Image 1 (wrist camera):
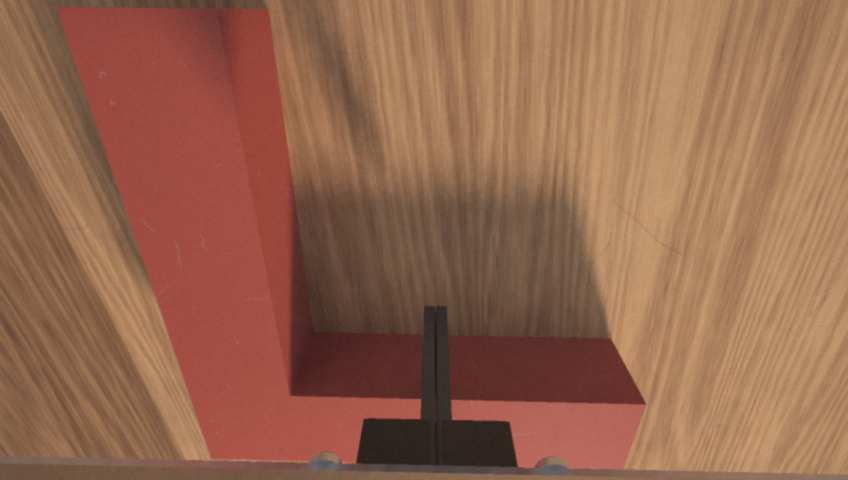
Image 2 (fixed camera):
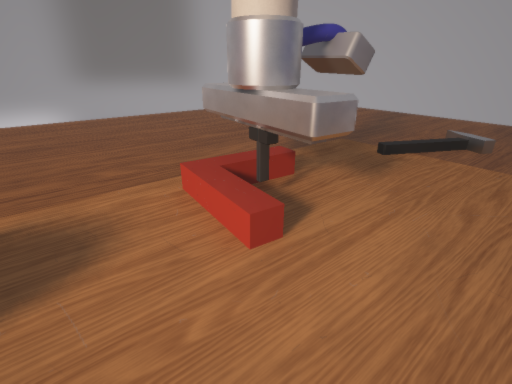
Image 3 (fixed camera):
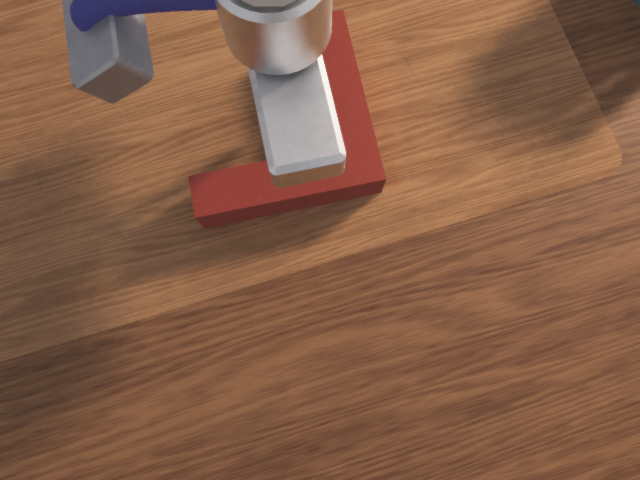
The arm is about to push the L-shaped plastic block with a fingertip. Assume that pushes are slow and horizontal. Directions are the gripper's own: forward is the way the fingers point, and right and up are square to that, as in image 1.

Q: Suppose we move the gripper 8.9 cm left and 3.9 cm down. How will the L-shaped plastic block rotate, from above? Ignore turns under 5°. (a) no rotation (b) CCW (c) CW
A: a

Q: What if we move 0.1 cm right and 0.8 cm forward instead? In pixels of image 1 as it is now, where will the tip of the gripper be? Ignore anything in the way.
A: (437, 302)

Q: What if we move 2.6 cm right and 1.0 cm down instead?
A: (523, 347)
